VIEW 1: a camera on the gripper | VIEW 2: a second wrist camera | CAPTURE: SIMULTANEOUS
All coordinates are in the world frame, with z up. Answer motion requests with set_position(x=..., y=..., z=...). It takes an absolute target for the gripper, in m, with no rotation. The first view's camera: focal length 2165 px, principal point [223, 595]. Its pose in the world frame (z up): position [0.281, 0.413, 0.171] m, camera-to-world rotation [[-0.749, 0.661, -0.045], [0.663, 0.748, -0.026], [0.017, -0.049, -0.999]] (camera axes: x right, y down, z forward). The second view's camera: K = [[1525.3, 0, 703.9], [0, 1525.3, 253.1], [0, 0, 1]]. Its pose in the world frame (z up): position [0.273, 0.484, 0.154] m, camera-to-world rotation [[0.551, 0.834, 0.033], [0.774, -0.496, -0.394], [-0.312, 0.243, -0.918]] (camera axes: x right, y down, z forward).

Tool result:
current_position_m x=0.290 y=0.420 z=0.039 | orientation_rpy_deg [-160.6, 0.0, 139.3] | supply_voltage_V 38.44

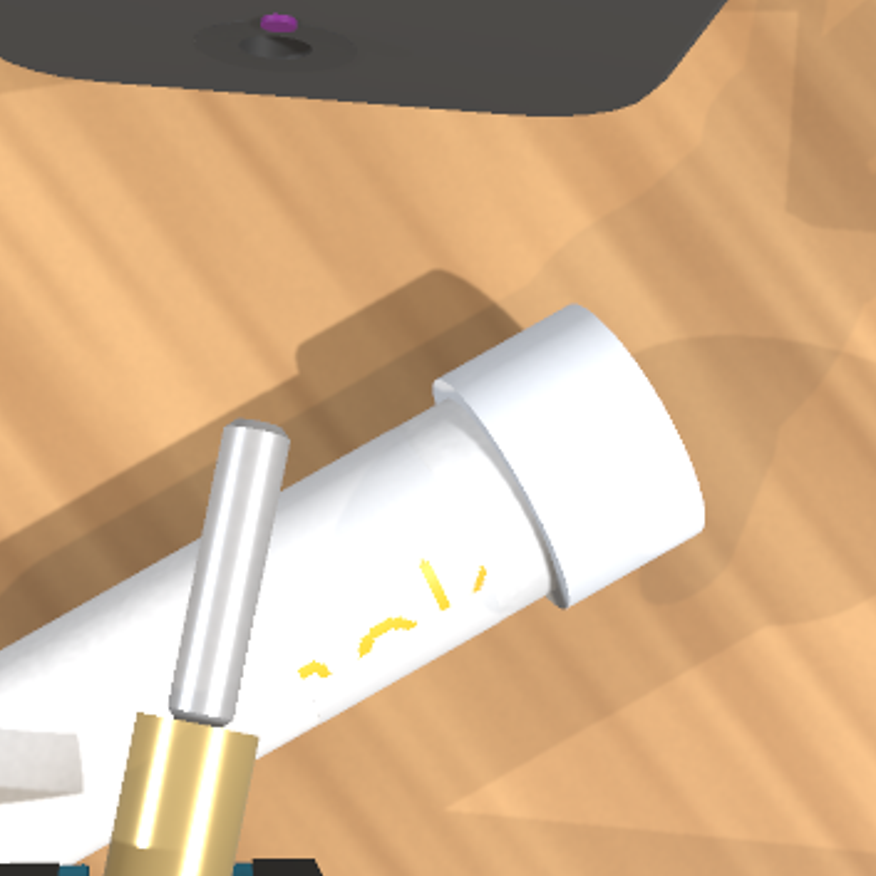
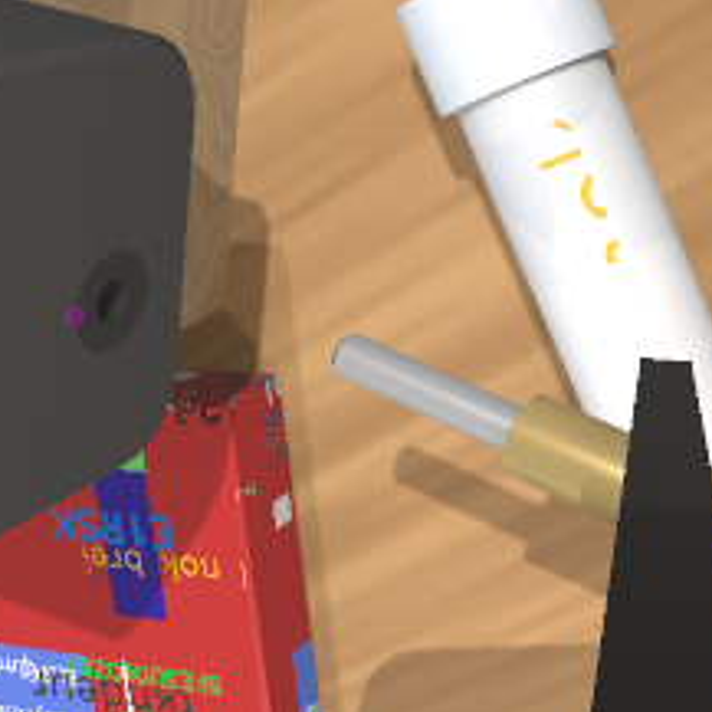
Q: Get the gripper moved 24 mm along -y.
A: set_position(x=0.290, y=0.396, z=0.039)
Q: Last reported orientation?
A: [-160.6, 0.0, 139.3]
